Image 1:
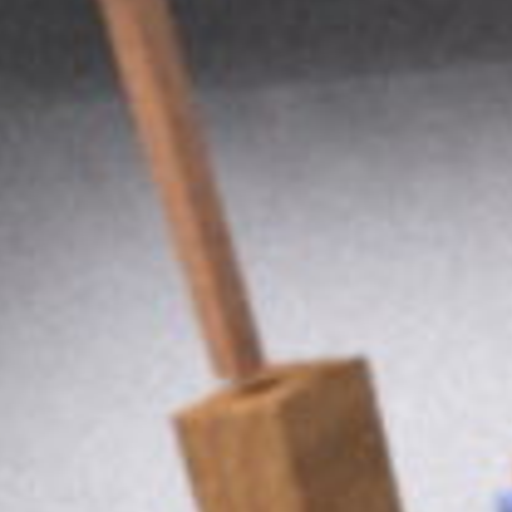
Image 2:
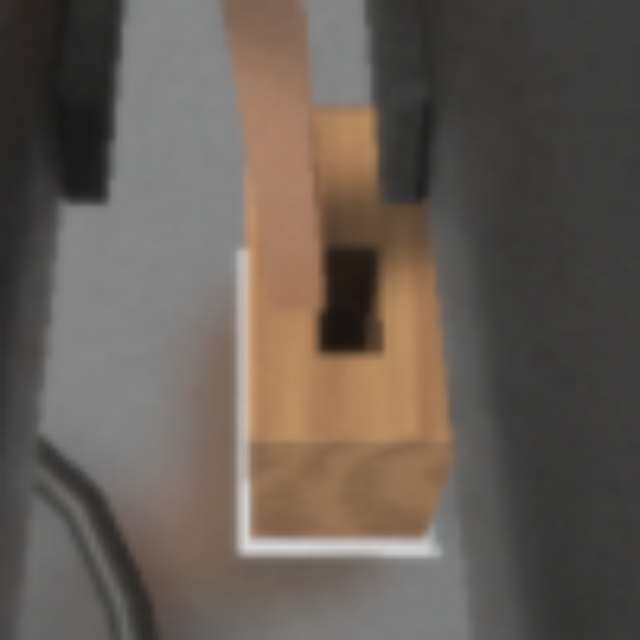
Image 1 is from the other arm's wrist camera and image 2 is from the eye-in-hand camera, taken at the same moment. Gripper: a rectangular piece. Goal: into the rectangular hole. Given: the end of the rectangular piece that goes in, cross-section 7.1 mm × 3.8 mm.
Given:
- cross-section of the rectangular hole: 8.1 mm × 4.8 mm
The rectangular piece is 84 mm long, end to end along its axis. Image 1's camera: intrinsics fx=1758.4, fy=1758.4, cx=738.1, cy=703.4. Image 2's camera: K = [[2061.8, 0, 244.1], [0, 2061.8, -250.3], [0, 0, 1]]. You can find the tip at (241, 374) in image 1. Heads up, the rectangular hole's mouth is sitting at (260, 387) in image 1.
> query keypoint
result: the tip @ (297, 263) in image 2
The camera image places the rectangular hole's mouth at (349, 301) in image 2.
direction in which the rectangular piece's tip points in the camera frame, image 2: [0.06, 0.53, 0.85]
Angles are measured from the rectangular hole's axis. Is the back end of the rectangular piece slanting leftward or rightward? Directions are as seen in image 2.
It slants leftward.
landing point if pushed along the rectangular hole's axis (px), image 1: (244, 385)
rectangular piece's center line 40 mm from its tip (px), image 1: (148, 53)
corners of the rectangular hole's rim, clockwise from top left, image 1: (228, 397), (260, 381), (292, 378), (261, 395)
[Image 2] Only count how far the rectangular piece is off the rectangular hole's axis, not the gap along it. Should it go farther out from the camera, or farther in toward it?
Farther in toward the camera, 2 mm.
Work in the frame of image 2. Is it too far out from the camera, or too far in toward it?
Too far out from the camera, 2 mm.
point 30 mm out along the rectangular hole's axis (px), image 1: (198, 148)
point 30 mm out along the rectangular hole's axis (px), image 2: (364, 166)
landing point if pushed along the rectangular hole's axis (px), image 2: (297, 269)
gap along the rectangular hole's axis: 1 mm
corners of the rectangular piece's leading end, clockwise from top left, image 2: (271, 217), (322, 216), (324, 311), (272, 312)
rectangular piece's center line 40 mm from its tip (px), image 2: (271, 44)
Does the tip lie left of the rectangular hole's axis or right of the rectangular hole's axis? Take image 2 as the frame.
left
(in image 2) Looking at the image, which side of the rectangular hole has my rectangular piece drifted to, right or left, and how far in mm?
Left, 4 mm
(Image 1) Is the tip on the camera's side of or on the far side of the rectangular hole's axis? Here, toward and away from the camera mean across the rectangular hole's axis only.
far side
